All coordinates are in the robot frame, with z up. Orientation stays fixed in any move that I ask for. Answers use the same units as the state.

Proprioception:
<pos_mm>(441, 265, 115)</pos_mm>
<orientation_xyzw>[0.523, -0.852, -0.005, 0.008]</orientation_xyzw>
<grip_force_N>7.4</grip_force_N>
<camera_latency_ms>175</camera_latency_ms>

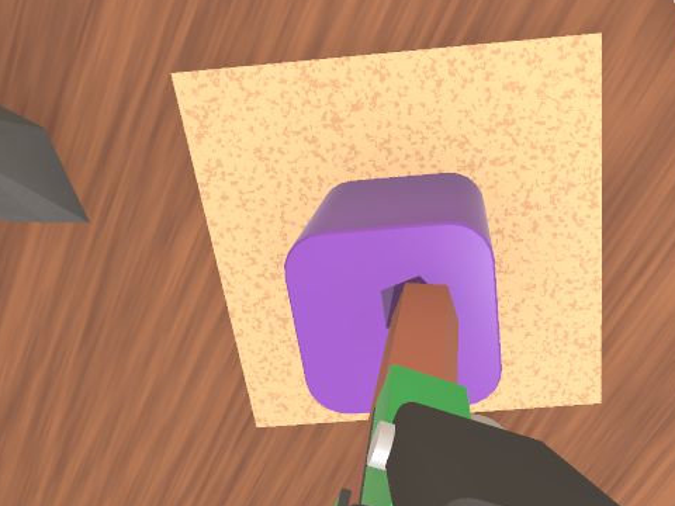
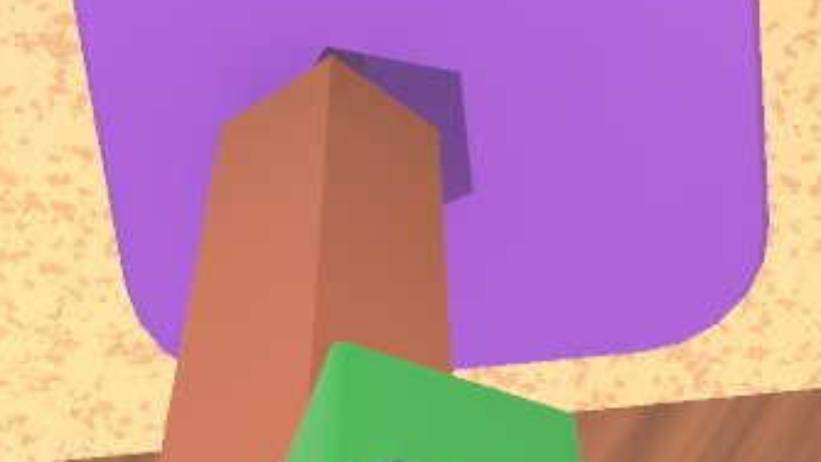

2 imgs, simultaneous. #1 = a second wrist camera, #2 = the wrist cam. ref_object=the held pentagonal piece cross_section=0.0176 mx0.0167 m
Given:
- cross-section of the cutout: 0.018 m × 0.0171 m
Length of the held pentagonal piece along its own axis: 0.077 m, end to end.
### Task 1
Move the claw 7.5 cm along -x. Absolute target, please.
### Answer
(366, 265, 115)

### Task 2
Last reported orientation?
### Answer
[0.523, -0.852, -0.005, 0.008]

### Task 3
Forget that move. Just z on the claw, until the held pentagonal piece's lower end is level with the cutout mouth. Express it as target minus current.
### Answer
(0, 0, -2)
